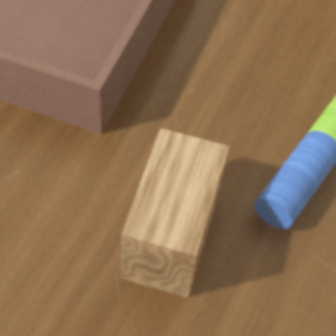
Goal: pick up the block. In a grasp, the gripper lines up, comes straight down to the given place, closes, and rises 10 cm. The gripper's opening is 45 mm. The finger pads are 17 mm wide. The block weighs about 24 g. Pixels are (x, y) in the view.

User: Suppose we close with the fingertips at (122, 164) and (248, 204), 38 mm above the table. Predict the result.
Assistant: The fingers miss it, and close on air.
